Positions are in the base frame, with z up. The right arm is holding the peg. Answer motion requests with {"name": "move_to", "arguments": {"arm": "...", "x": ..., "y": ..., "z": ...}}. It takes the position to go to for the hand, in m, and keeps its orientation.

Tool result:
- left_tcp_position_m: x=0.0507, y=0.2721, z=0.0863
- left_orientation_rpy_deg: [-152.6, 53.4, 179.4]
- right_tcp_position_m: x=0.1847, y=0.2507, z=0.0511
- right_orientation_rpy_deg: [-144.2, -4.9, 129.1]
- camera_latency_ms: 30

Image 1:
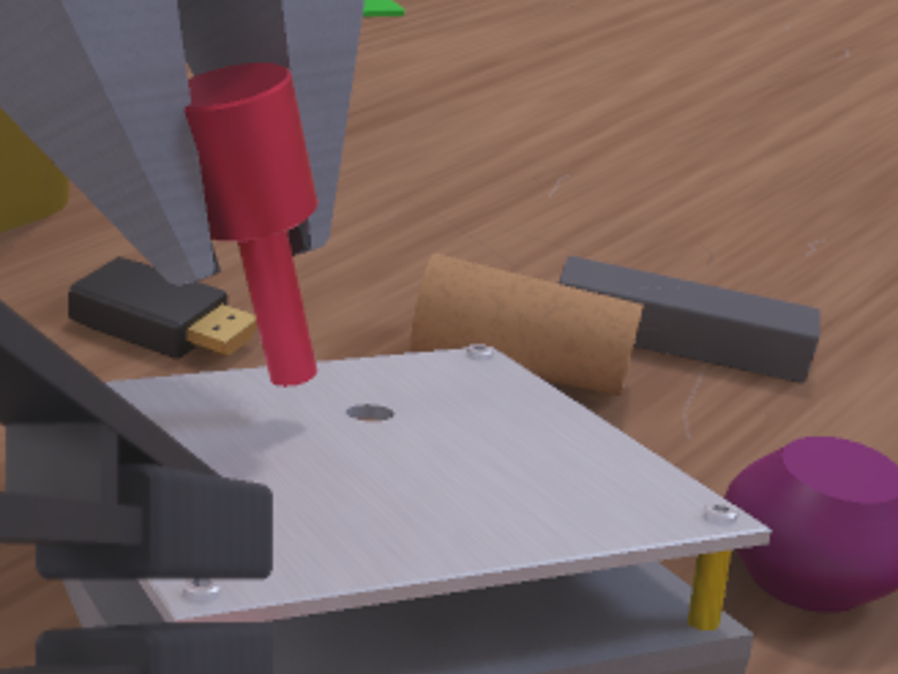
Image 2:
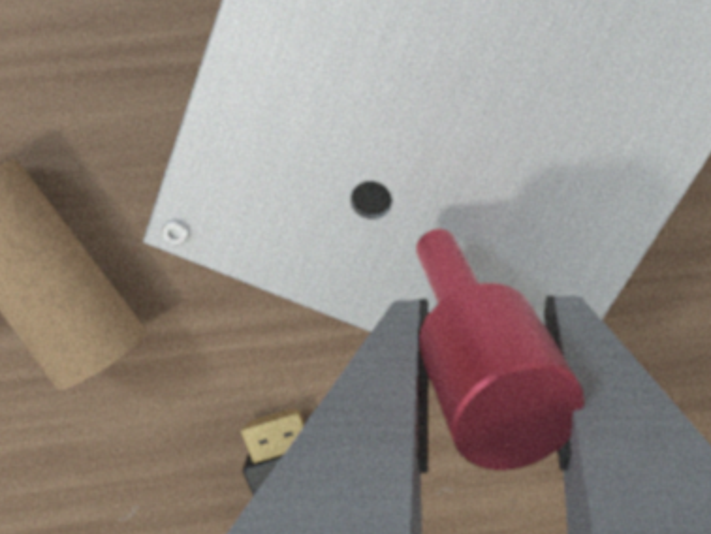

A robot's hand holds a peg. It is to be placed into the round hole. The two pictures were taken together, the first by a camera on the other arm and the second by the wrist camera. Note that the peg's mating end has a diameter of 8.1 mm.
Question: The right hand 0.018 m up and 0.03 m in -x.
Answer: {"name": "move_to", "arguments": {"arm": "right", "x": 0.1547, "y": 0.2507, "z": 0.0691}}
